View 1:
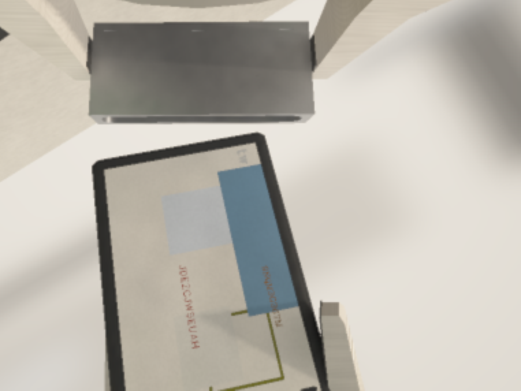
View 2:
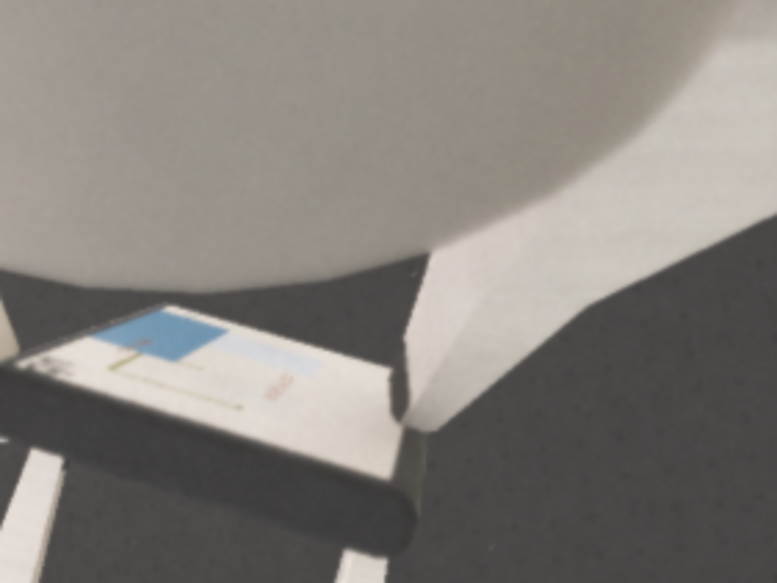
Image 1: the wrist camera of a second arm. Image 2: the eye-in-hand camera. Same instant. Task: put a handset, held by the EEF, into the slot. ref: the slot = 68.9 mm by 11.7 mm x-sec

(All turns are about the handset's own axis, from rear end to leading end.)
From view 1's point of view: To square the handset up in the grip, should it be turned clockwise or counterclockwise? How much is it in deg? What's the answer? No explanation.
counterclockwise, 16°
